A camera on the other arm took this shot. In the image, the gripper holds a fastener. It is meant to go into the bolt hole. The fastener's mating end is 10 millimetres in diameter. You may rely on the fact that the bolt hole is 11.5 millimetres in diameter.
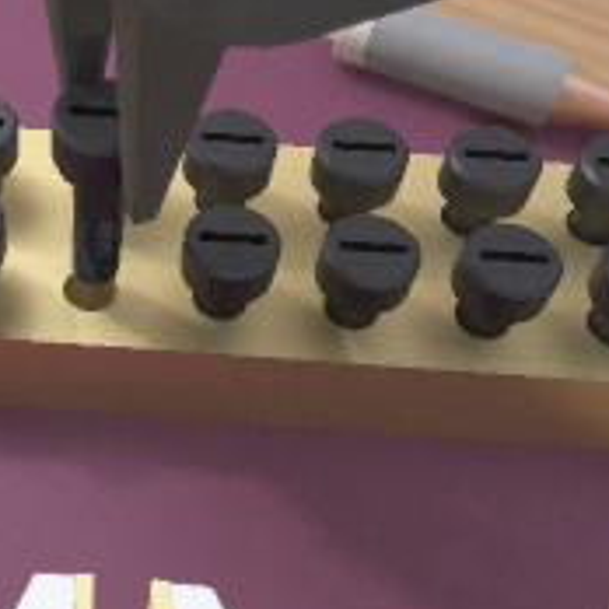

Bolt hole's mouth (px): [90, 289]
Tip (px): [95, 267]
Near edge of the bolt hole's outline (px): [89, 311]
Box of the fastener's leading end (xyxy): [71, 249, 118, 286]
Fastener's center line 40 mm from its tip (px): [105, 121]
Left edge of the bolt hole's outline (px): [63, 287]
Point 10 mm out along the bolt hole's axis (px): [92, 258]
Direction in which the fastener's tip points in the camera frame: [-0.01, 0.54, 0.84]
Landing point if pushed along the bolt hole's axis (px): [93, 288]
